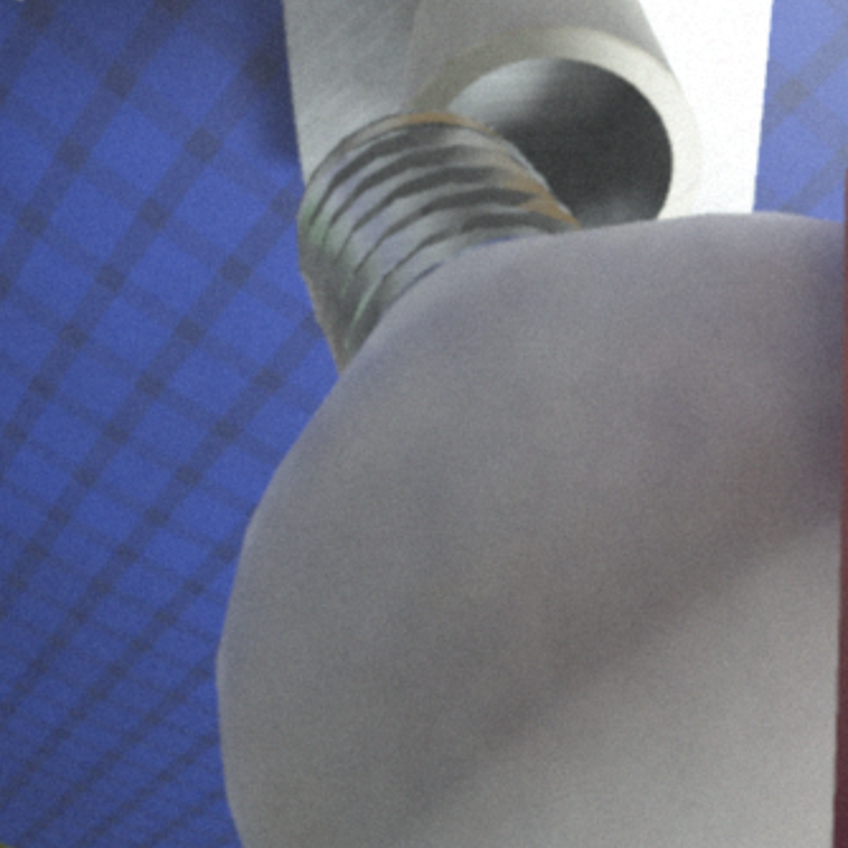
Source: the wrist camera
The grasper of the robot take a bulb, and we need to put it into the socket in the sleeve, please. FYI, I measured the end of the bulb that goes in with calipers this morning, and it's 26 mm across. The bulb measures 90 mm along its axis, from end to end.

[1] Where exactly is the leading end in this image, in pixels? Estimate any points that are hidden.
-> (413, 219)
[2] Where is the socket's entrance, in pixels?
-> (550, 174)
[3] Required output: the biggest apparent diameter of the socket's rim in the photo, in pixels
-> 249
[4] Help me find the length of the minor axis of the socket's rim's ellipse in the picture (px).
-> 219
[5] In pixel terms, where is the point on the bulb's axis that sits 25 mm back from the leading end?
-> (504, 368)
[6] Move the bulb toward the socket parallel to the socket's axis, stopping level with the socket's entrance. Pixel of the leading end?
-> (415, 199)
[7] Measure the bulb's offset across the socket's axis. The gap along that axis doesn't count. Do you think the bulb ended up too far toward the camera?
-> No
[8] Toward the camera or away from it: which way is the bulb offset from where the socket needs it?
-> Away
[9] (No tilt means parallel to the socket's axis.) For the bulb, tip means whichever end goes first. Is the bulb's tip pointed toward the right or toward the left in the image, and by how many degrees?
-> Toward the left, 19°
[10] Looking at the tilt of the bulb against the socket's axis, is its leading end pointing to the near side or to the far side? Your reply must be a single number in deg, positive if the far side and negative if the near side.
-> 0
